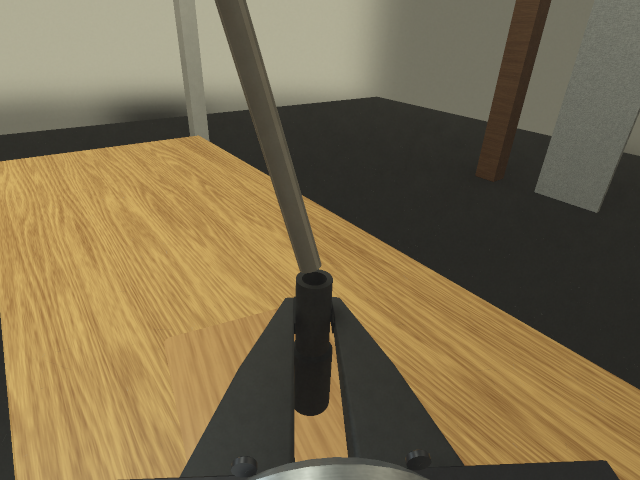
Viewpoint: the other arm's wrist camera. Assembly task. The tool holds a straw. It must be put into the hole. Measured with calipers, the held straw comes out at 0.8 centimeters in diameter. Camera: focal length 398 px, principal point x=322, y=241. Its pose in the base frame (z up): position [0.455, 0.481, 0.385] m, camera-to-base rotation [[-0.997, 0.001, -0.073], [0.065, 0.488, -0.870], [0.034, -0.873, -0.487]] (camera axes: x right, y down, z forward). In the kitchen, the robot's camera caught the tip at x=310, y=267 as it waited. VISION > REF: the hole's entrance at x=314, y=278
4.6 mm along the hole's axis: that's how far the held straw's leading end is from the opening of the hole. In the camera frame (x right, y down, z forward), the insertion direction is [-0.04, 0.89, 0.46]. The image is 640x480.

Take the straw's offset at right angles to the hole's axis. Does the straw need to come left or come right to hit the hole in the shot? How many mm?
Right, 1.5 mm

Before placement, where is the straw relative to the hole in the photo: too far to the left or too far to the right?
It's too far to the left.

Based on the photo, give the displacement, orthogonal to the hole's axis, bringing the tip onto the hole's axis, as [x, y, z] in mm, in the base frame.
[-1.5, 0.2, 0.0]

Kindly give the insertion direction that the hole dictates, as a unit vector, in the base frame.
[0.01, 0.03, -1.00]

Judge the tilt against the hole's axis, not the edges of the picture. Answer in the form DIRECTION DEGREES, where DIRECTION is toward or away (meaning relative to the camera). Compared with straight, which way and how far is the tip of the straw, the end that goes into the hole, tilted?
toward 3

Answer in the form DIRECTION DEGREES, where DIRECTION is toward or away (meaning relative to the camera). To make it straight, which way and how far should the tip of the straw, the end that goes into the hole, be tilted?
away 3

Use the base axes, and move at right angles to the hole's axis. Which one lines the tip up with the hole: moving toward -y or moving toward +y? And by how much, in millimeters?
0.2 mm +y

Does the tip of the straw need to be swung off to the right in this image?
No.

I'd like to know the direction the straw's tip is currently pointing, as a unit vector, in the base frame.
[-0.27, 0.09, -0.96]

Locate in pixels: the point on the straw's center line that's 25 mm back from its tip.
x=290, y=201

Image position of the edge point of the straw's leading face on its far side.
x=310, y=261

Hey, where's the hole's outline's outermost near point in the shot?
x=314, y=285

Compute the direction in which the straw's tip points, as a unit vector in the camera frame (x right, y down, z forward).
[0.25, 0.88, 0.40]

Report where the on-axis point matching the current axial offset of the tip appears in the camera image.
x=314, y=267

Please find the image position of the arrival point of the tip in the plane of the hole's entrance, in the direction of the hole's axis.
x=310, y=278

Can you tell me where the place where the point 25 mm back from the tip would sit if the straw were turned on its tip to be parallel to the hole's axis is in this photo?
x=312, y=200
